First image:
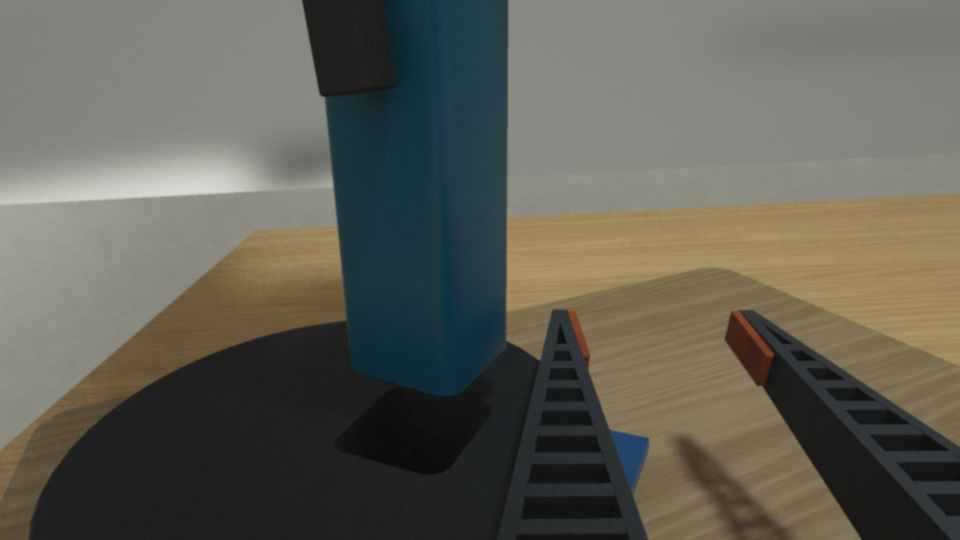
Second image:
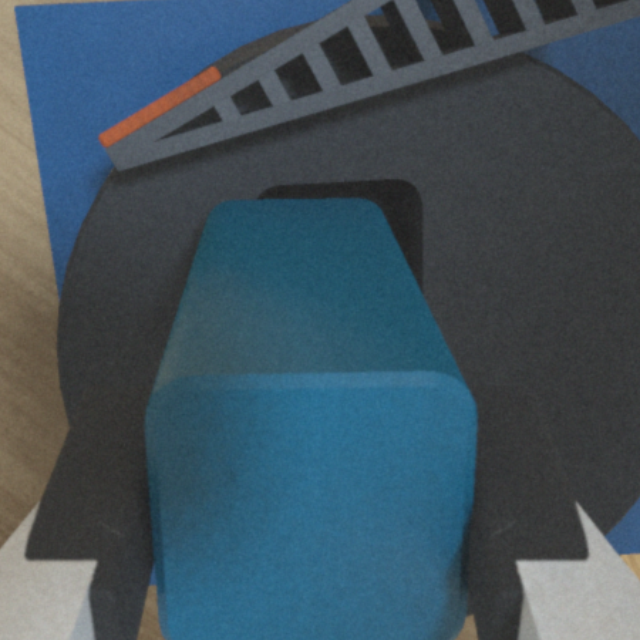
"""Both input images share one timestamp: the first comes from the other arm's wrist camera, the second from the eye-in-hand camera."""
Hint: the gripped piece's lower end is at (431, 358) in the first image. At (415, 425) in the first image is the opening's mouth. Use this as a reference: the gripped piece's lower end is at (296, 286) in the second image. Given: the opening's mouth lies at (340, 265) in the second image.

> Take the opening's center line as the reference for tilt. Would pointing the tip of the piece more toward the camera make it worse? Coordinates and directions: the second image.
No
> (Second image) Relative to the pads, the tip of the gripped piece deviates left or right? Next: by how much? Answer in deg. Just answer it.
Left, 2°
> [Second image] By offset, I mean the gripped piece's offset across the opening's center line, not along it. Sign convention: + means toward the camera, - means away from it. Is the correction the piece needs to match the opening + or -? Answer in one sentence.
The correction is -.
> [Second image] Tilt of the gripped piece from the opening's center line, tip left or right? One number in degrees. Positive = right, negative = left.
0
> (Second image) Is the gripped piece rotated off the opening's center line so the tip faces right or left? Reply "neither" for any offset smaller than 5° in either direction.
neither
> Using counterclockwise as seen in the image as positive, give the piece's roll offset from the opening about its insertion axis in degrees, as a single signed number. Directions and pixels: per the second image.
-2
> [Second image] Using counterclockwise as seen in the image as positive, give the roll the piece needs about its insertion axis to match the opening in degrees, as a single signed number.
2
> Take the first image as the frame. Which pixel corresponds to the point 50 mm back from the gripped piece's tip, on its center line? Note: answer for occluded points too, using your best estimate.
(422, 162)
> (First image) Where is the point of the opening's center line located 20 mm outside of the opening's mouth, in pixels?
(408, 355)
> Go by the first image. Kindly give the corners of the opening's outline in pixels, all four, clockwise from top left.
(325, 447), (396, 383), (498, 404), (441, 479)
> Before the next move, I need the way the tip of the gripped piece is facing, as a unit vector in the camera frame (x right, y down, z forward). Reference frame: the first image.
[0.01, 0.93, 0.37]
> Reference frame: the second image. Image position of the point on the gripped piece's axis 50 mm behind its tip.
(303, 384)
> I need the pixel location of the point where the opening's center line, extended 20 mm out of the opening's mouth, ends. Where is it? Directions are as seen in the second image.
(348, 297)
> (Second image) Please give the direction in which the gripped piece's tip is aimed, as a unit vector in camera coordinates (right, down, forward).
[-0.04, -0.36, 0.93]
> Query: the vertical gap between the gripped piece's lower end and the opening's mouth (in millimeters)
14.8 mm
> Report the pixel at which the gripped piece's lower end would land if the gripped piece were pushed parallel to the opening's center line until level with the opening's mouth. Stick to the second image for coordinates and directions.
(294, 262)
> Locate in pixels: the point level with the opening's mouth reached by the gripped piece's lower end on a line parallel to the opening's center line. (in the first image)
(435, 407)
